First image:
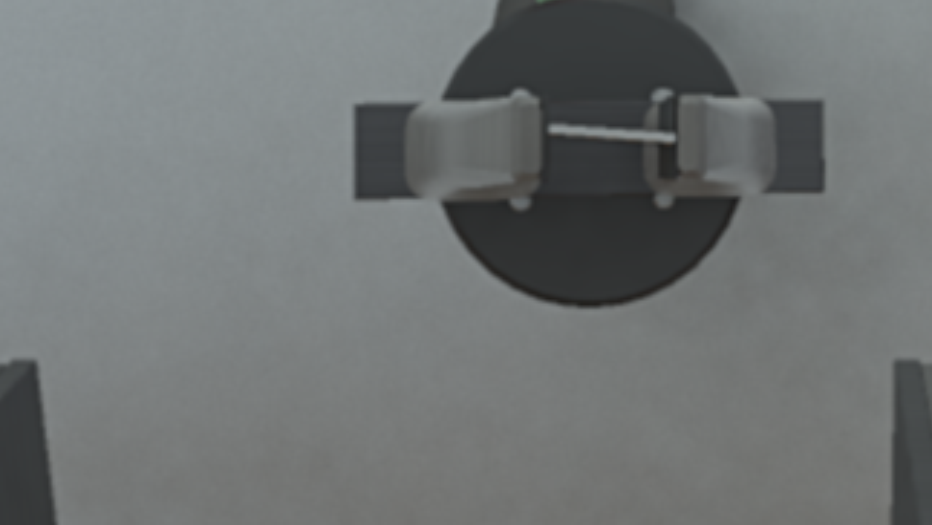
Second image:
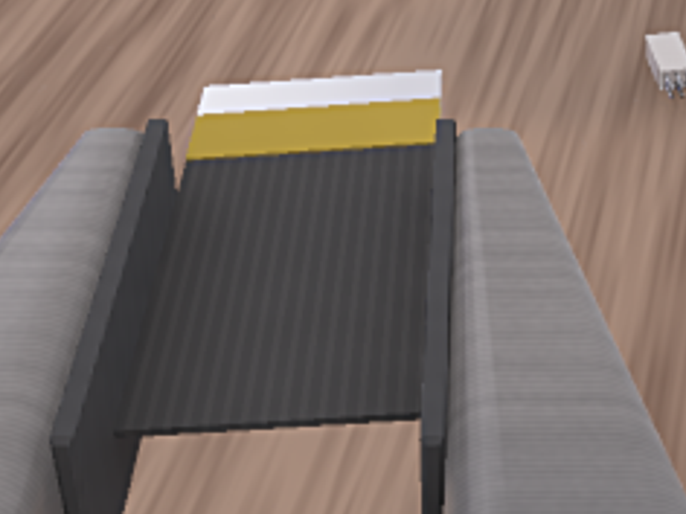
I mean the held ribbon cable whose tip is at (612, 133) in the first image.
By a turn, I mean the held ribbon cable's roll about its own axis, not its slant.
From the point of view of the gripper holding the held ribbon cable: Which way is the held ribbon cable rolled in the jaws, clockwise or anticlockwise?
Anticlockwise
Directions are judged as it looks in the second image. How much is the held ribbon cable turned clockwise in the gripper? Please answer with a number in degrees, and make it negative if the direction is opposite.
-5
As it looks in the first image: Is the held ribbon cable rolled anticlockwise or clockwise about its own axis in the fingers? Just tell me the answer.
Clockwise
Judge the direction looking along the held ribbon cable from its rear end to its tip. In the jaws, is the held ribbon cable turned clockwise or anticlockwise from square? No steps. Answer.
Anticlockwise
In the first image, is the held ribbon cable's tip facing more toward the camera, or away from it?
Toward
